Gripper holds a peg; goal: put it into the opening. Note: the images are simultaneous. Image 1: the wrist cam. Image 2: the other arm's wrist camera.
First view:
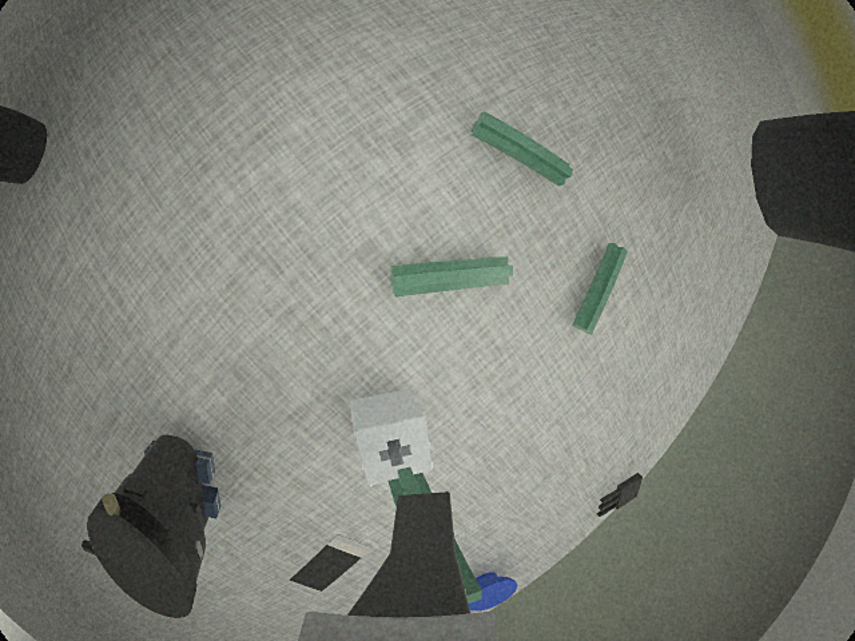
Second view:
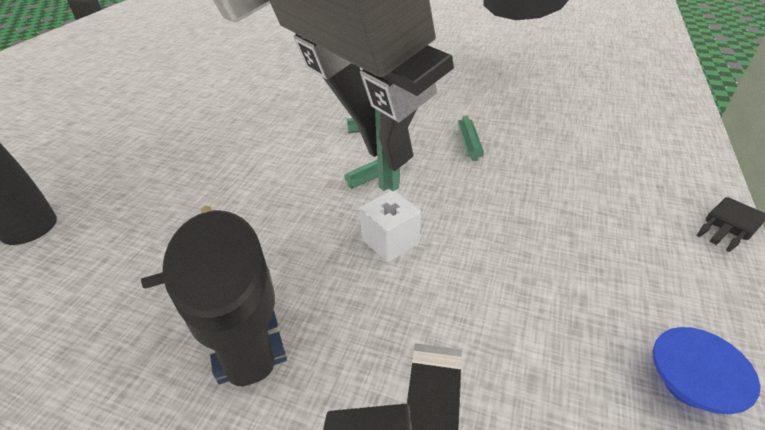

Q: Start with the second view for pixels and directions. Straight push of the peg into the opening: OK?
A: Yes. It's lined up and straight, so guide it straight in.
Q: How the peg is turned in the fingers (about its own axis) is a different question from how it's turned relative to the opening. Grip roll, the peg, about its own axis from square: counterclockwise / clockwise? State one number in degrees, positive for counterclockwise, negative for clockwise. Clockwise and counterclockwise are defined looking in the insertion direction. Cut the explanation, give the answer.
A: 0
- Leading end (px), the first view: x=406, y=481
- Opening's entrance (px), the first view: x=395, y=453
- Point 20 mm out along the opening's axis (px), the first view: x=408, y=488
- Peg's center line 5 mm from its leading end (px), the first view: x=410, y=491
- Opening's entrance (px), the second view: x=389, y=209
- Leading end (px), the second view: x=389, y=185
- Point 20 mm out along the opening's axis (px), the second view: x=389, y=179
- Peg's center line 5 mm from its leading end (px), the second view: x=389, y=177
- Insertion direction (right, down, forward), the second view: [0.03, 0.75, 0.66]
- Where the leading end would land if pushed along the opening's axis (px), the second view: x=389, y=209
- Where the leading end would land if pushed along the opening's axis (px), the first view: x=395, y=453
